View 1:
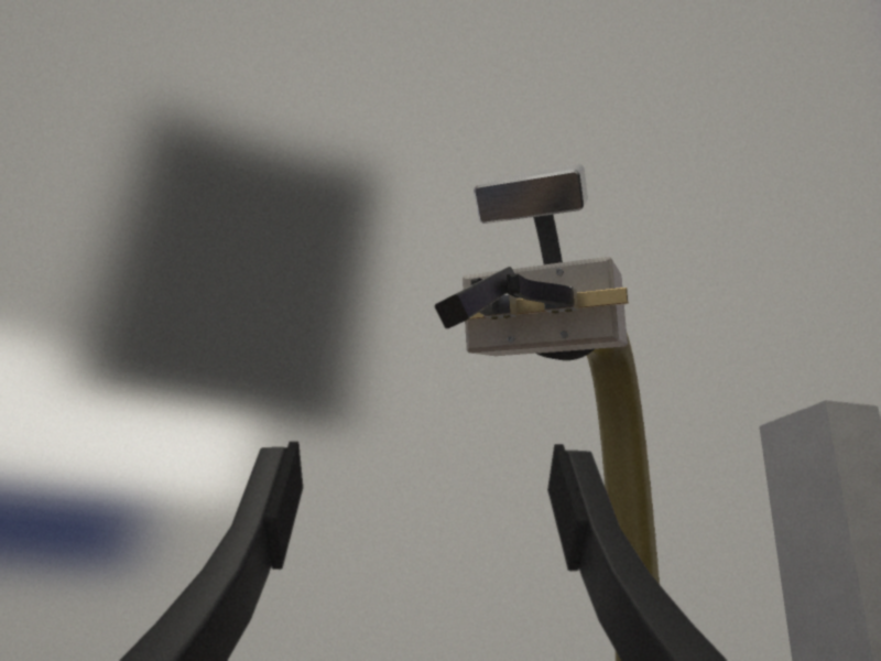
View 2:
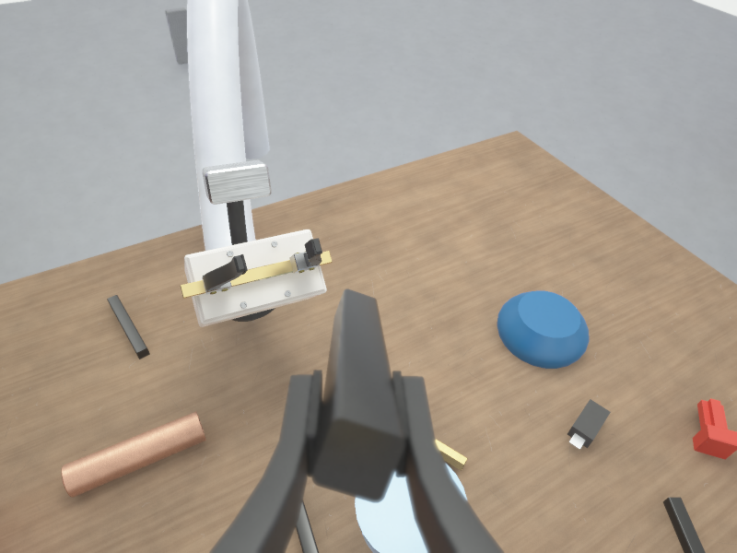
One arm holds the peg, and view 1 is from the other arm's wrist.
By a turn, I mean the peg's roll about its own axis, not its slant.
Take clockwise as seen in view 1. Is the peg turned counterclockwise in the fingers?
Yes
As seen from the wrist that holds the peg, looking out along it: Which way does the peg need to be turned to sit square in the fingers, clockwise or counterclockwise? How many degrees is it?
18° counterclockwise
